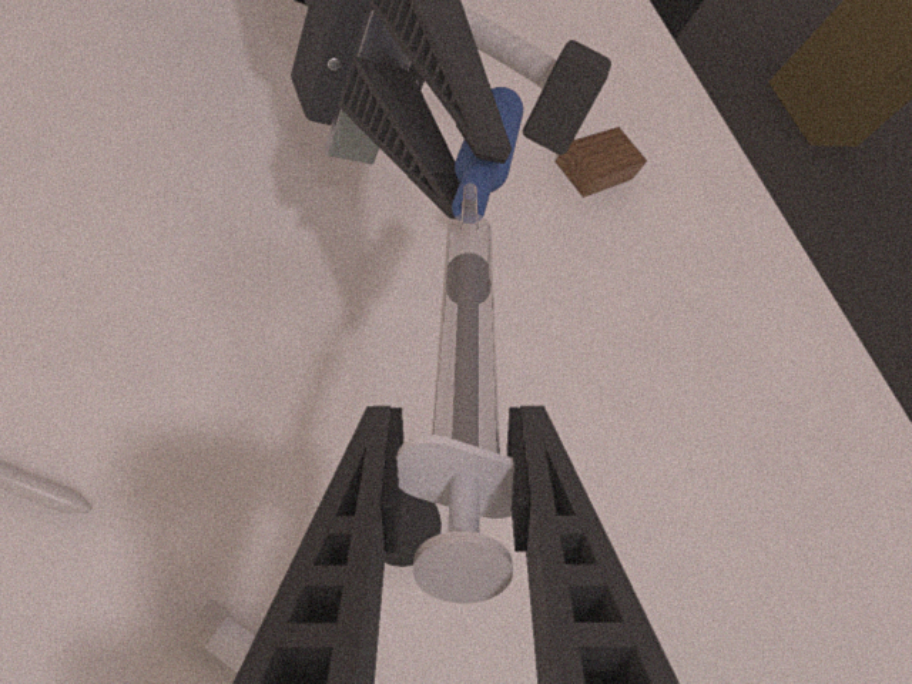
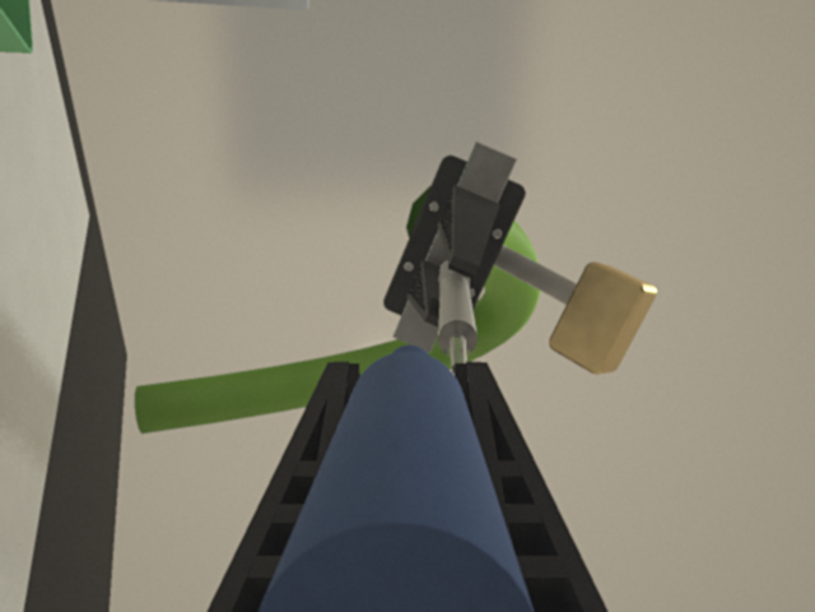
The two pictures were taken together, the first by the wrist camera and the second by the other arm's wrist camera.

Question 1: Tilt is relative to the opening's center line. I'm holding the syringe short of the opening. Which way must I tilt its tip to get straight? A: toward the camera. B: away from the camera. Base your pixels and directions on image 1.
A
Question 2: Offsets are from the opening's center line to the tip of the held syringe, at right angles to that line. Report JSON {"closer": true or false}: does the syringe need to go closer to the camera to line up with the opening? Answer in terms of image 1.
{"closer": false}
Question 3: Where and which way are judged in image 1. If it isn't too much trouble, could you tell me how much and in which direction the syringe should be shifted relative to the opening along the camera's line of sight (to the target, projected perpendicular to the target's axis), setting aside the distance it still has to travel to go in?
11.1 mm away from the camera
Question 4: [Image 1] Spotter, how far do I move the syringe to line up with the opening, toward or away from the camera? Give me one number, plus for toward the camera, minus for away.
-11.1 mm
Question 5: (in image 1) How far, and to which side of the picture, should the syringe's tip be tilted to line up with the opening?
7° to the right
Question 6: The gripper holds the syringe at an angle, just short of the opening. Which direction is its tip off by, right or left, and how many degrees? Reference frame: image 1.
Left, 7 degrees
